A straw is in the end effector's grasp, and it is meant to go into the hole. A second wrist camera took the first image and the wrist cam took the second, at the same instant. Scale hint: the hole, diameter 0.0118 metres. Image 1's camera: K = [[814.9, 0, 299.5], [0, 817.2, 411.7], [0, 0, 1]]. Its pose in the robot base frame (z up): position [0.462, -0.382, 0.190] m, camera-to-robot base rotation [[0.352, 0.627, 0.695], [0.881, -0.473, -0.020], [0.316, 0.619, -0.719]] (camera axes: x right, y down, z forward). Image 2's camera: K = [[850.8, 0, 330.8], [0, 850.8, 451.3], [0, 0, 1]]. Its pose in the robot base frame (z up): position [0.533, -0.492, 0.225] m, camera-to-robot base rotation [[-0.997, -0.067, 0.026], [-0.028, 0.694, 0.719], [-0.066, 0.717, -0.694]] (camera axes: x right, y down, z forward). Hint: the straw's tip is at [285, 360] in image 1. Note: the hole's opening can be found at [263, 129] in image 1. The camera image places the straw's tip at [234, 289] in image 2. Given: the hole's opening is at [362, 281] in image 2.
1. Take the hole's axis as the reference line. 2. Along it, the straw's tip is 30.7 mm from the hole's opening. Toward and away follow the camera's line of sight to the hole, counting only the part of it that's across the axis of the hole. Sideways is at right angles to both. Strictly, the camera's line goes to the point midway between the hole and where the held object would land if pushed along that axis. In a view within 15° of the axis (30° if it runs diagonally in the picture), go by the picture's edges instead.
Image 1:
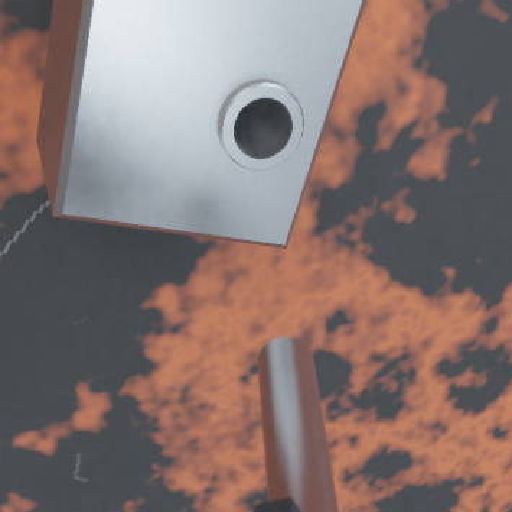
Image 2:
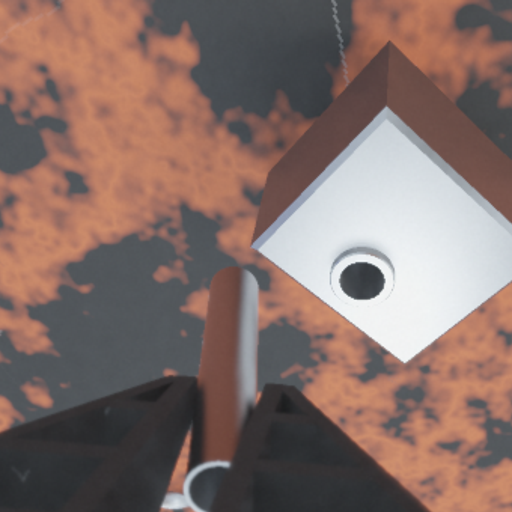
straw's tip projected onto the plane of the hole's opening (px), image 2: [252, 215]
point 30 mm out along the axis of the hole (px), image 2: [356, 356]
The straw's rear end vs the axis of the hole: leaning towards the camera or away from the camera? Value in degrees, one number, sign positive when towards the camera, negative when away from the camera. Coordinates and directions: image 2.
12.6
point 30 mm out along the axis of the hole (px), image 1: [315, 196]
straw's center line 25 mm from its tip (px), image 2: [230, 342]
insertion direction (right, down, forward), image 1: [-0.32, -0.62, 0.72]
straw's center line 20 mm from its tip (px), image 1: [293, 428]
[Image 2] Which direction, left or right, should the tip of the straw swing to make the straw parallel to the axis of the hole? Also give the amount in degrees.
5.6° right
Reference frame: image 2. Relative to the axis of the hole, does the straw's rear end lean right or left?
right
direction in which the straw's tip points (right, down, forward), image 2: [-0.06, -0.56, 0.82]
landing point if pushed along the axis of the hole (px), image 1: [242, 278]
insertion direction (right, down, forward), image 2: [0.07, -0.72, 0.69]
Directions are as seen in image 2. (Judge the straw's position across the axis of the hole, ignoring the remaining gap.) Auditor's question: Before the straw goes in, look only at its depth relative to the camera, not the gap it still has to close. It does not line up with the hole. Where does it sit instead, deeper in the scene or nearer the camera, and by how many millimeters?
Nearer the camera, 14 mm
